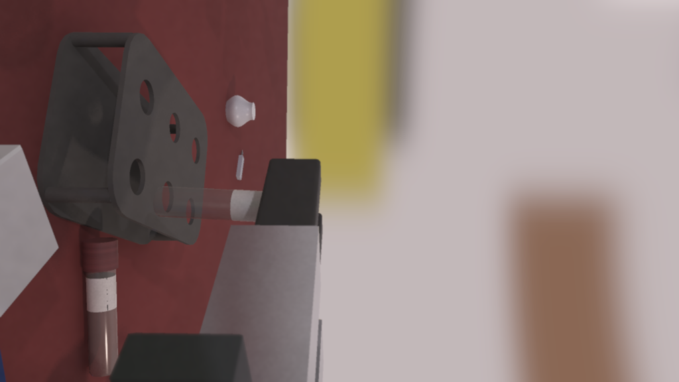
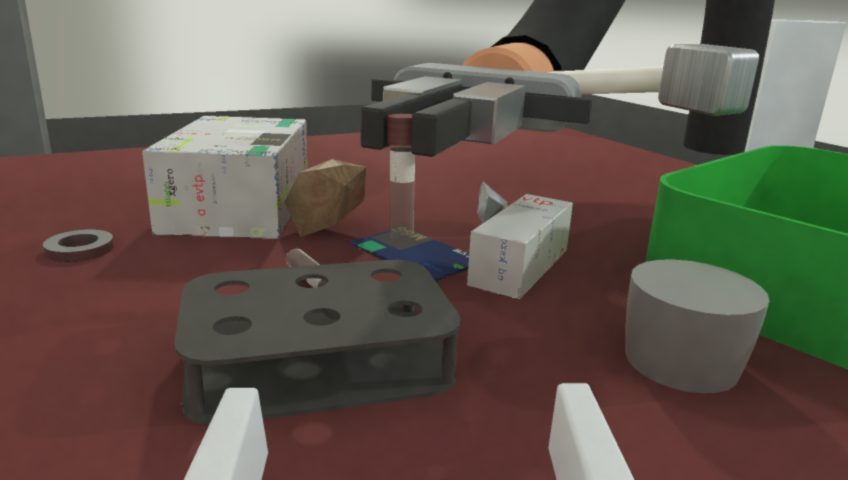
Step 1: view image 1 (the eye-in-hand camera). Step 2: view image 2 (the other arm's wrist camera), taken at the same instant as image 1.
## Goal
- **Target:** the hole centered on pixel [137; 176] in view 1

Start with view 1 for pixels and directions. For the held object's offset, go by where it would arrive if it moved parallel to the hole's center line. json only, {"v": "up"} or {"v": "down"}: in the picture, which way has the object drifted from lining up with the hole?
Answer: {"v": "down"}
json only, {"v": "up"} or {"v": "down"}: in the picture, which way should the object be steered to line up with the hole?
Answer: {"v": "up"}
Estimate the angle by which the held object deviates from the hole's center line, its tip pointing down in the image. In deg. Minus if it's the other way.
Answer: -2
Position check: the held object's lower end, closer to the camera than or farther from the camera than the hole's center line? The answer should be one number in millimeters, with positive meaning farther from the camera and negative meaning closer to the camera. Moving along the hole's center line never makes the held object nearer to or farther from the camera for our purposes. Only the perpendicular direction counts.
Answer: -11.1
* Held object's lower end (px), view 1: (158, 201)
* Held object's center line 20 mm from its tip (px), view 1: (219, 204)
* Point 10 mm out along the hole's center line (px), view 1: (166, 177)
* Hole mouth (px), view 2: (386, 274)
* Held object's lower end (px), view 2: (401, 237)
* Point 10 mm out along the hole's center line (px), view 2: (386, 252)
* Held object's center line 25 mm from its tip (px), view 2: (402, 179)
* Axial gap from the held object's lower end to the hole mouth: 11.8 mm
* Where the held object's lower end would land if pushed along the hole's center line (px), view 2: (400, 263)
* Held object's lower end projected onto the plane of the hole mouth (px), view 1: (122, 200)
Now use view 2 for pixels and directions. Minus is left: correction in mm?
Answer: -5.9 mm
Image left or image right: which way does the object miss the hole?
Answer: Image right
